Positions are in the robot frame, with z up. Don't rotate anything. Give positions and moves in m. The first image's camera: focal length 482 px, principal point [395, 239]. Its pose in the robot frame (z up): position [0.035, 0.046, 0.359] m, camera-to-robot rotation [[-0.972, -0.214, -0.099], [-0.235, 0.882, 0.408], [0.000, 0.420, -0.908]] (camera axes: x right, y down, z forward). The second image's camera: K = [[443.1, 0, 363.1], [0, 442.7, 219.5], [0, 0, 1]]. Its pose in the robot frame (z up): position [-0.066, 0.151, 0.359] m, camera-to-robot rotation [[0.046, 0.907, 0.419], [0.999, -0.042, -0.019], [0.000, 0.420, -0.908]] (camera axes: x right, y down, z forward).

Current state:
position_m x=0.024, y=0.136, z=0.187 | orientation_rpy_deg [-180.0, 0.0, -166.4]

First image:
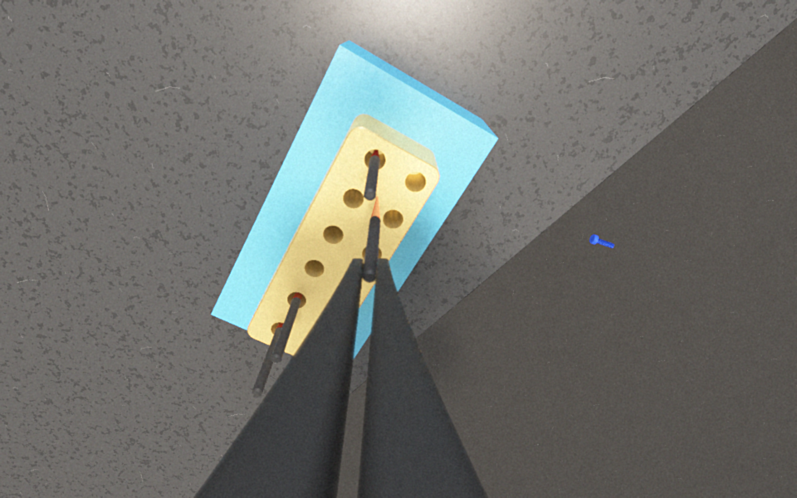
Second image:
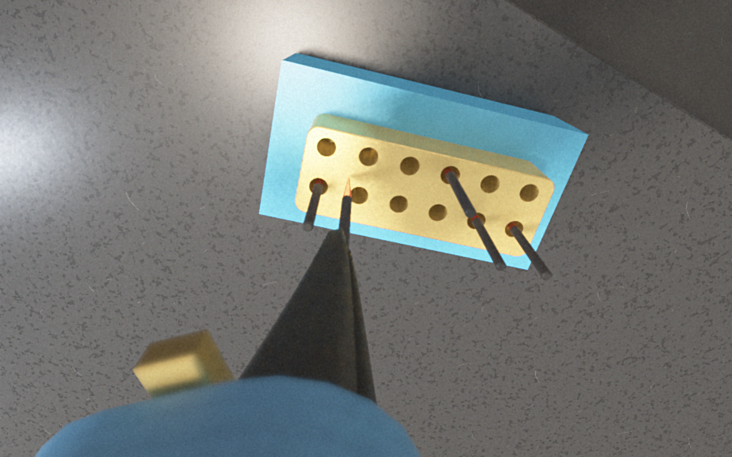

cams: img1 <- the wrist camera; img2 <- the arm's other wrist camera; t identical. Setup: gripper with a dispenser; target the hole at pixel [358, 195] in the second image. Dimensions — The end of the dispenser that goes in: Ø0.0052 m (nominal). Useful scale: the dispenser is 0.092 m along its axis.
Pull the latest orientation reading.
[-180.0, 0.0, -166.4]
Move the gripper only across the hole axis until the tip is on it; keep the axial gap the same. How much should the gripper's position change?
x=0.013, y=0.005, z=0.000
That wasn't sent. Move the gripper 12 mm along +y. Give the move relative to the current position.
x=0.000, y=0.012, z=0.000
